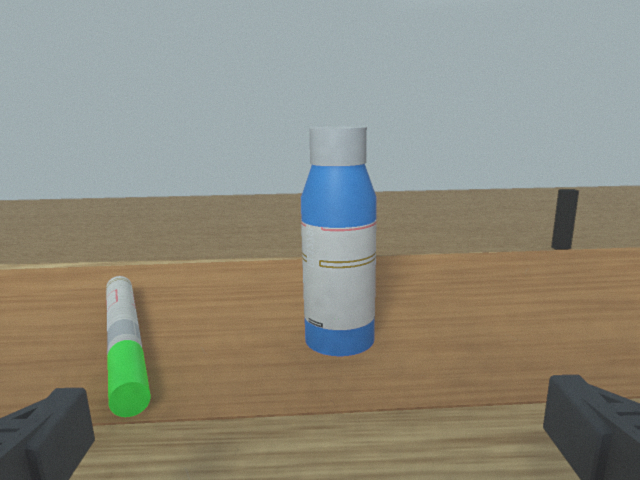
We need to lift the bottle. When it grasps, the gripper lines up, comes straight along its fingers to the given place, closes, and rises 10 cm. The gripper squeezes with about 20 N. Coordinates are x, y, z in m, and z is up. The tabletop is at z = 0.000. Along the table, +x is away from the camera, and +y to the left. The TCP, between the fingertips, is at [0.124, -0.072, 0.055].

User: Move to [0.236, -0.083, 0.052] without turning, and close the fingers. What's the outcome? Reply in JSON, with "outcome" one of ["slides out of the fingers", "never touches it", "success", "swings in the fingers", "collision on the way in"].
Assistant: {"outcome": "never touches it"}

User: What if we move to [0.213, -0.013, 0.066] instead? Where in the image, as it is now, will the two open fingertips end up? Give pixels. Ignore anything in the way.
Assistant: [50, 254] and [306, 248]

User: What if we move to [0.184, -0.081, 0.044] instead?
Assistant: [201, 334] and [490, 327]

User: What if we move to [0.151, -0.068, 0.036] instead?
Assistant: [133, 409] and [484, 399]

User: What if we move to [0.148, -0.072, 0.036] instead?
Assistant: [141, 416] and [498, 407]
